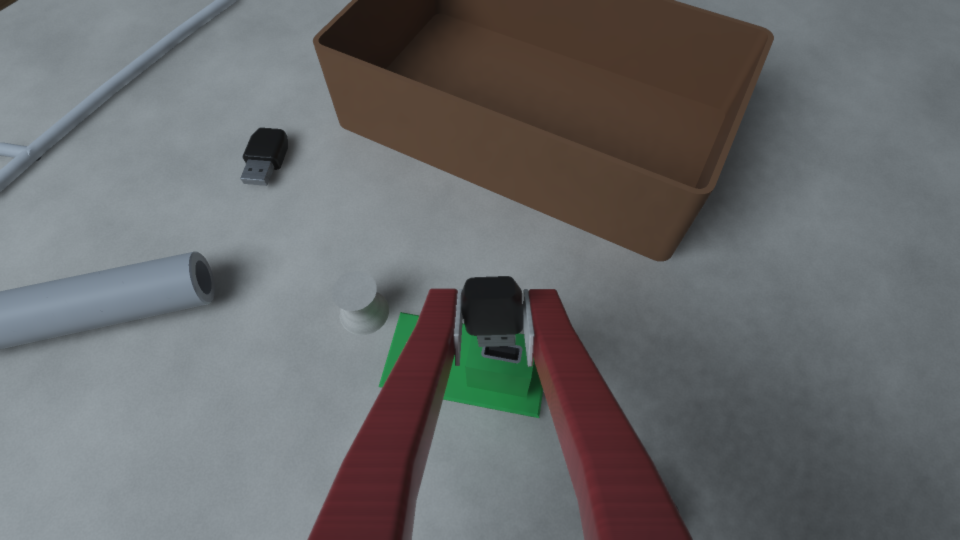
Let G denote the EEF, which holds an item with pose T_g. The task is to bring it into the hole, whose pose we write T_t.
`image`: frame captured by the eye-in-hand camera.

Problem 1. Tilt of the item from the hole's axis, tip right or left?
right

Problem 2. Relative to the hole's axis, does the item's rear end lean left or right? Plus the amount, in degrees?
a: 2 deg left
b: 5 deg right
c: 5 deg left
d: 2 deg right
c

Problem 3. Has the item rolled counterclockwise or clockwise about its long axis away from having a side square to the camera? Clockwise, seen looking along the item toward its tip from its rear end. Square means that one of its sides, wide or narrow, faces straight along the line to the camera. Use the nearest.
clockwise

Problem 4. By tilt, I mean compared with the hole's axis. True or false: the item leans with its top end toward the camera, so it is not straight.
False

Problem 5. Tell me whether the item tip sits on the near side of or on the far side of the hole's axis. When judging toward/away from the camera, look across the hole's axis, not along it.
near side

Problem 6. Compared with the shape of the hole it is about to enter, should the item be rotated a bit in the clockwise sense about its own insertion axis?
Yes

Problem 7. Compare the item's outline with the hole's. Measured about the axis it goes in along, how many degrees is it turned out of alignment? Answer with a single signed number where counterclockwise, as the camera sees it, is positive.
+11 degrees
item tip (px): [497, 340]
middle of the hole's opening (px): [501, 351]
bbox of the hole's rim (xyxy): [483, 342, 519, 360]
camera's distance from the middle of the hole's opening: 19.0 cm
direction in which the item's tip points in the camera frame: [0.09, 0.57, 0.81]
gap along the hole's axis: 16.7 mm
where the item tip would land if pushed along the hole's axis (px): [495, 357]
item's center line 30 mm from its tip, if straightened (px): [499, 300]
